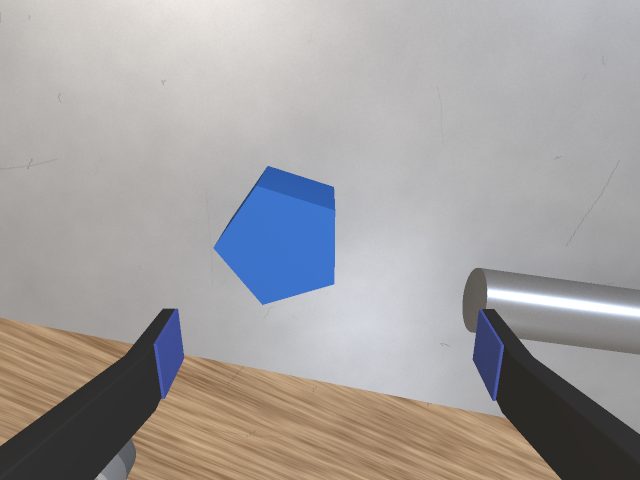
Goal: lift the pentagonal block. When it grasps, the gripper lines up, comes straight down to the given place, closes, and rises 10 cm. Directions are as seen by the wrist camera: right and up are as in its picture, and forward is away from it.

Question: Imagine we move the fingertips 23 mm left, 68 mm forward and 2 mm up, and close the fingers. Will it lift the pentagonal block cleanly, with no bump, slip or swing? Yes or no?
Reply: No

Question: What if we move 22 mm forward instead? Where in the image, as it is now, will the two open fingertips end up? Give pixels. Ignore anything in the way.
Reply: [197, 322] and [456, 323]

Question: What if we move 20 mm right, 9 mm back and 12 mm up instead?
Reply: [235, 301] and [548, 301]

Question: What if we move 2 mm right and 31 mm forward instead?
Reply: [209, 318] and [456, 319]

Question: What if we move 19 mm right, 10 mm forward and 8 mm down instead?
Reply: [241, 349] and [519, 351]
